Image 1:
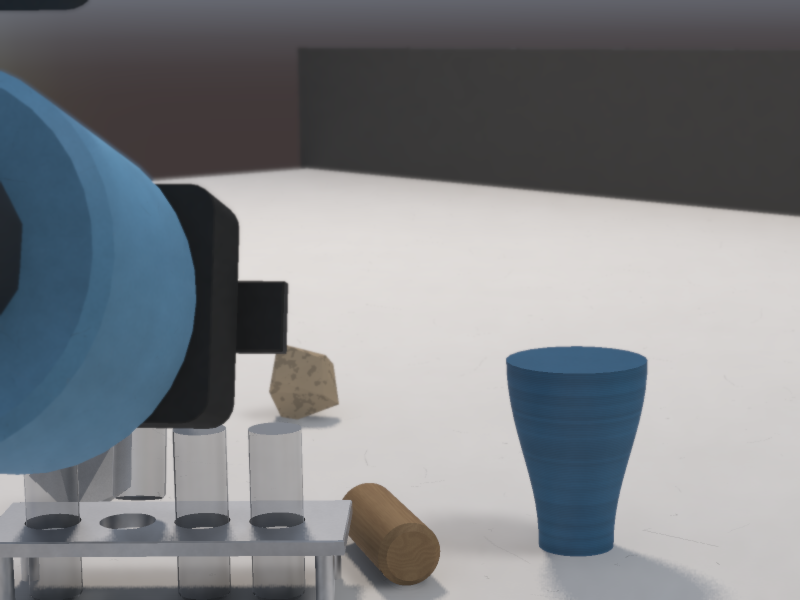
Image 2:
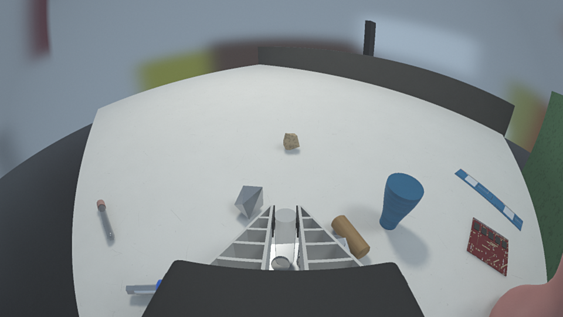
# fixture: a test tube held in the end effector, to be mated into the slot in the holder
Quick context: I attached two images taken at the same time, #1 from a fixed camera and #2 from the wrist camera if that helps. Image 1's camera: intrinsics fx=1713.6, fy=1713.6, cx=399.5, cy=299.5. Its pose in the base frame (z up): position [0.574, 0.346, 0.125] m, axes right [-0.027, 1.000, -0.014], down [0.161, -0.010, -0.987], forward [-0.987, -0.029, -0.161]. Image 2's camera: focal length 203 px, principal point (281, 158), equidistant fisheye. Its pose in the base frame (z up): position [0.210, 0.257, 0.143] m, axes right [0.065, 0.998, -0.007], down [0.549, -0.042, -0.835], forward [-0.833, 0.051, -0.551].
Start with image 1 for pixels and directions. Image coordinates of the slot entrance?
(127, 521)
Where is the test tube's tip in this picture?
(139, 498)
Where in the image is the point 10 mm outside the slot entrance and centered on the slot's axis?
(126, 484)
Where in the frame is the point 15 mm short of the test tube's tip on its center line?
(139, 441)
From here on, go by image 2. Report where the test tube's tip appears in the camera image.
(284, 260)
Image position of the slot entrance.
(280, 263)
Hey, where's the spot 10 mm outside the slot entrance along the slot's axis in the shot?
(280, 257)
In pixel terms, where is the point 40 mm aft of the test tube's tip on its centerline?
(285, 221)
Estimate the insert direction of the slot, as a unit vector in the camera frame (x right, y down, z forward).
[0.01, 0.83, 0.55]
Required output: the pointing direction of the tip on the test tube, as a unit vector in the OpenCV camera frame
[0.00, 0.92, 0.39]
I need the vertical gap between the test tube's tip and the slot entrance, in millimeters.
6.4 mm
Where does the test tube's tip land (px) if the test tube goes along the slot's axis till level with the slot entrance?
(284, 263)
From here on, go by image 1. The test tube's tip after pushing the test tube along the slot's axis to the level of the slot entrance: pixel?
(140, 521)
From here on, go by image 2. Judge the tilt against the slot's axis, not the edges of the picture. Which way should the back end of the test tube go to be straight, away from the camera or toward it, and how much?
Toward the camera, 10 degrees.
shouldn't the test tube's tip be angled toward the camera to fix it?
no
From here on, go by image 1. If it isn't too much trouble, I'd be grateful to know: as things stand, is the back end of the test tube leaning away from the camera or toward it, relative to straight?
Away
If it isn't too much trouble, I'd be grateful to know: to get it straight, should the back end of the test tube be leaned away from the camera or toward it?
Toward
